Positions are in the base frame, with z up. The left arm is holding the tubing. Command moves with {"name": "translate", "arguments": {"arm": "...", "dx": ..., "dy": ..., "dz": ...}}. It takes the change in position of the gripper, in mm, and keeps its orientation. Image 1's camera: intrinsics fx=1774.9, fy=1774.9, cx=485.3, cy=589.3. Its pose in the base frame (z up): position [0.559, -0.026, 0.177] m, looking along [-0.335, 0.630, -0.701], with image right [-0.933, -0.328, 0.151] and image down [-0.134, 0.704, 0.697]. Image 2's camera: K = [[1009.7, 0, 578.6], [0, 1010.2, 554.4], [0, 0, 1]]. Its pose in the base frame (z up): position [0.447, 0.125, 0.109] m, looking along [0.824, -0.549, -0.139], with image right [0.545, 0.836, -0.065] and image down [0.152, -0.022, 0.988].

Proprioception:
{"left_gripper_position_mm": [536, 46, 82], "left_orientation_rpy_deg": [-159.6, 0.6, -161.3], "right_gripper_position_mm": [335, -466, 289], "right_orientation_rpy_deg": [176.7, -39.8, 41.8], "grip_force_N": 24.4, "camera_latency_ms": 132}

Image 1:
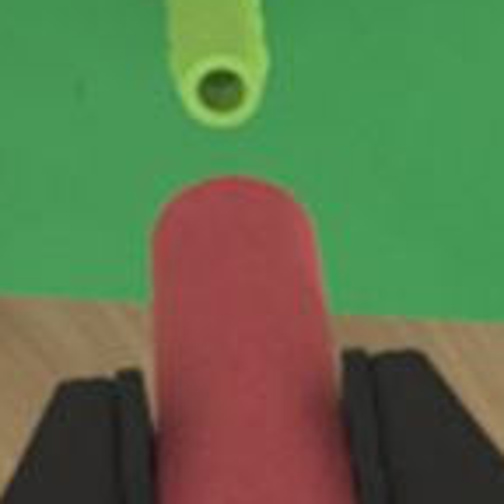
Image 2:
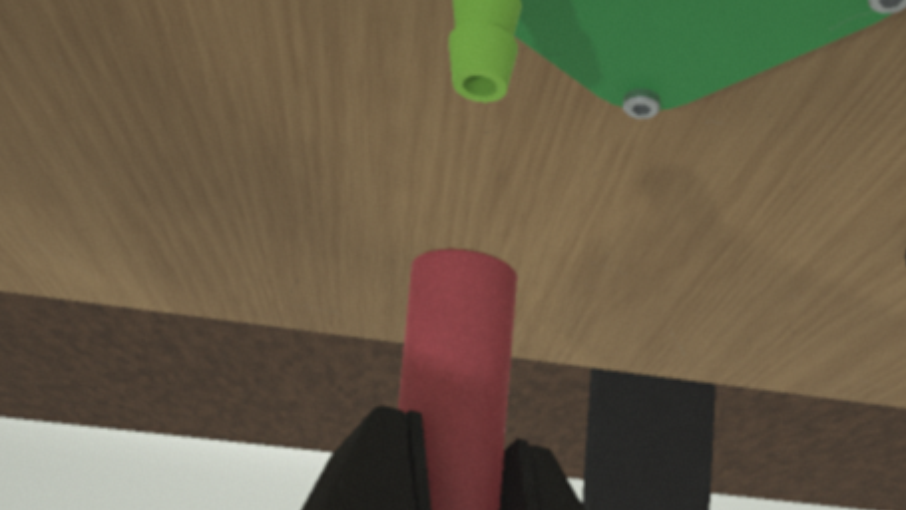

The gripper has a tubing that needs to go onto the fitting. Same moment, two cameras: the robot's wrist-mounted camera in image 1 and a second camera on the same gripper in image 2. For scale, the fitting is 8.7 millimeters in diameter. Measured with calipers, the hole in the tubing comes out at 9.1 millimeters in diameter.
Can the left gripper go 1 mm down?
{"name": "translate", "arguments": {"arm": "left", "dx": 0, "dy": 0, "dz": -1}}
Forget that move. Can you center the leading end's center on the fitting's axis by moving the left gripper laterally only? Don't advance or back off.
{"name": "translate", "arguments": {"arm": "left", "dx": 0, "dy": 0, "dz": 0}}
